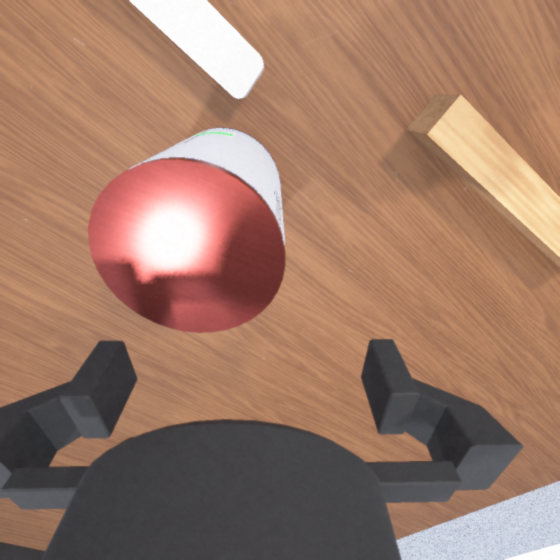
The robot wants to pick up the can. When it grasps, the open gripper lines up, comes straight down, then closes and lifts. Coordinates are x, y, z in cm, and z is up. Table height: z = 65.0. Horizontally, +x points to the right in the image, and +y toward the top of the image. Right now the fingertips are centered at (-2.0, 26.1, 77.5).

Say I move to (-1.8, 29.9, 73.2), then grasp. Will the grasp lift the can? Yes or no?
No
